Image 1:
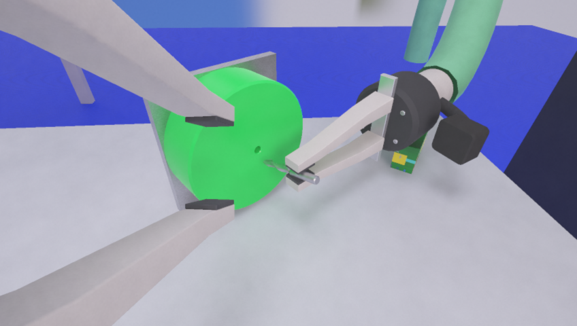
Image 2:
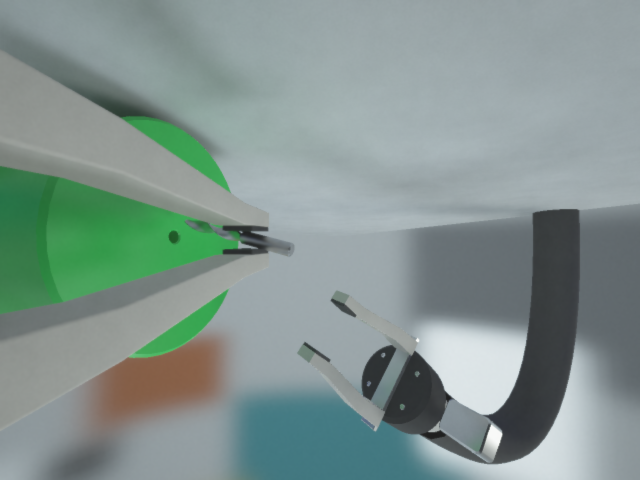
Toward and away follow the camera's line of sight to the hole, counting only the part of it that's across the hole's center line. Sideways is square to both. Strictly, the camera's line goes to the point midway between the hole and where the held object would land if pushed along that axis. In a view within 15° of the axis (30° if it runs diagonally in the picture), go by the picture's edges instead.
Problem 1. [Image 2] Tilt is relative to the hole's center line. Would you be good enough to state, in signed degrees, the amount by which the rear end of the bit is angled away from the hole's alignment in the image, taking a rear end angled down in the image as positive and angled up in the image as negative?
+14°

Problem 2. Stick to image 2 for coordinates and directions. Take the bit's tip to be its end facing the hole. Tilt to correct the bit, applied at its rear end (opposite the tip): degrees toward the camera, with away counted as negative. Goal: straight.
-2°

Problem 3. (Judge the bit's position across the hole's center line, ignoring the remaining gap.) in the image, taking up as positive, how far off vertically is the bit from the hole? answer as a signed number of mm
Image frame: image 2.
+8 mm

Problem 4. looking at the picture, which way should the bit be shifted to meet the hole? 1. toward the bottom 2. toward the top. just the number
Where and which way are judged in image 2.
1

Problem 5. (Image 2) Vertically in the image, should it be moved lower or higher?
Lower
